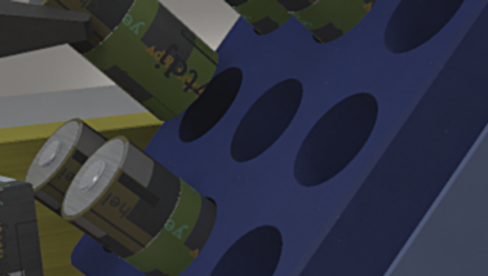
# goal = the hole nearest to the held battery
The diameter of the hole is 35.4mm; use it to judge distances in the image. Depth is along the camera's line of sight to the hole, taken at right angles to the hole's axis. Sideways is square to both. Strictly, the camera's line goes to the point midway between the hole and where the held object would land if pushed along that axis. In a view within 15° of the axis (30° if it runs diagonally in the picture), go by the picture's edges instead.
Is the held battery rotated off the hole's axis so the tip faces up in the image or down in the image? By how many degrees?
Down, 1 deg
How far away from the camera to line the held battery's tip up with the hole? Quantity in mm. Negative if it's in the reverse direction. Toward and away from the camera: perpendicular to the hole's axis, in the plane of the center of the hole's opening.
1
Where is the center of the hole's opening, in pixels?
(210, 104)
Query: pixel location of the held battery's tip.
(188, 86)
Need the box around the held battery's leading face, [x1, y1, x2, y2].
[158, 52, 219, 122]
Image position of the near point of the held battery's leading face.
(199, 96)
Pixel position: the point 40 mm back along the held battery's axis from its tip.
(104, 14)
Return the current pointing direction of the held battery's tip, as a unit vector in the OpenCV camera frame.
[0.65, 0.54, 0.54]
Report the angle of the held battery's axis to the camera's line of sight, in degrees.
71 deg
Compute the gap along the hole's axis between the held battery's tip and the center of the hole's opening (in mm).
11 mm
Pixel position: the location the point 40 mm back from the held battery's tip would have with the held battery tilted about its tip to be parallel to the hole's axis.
(103, 17)
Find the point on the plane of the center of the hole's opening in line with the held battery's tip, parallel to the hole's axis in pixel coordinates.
(210, 105)
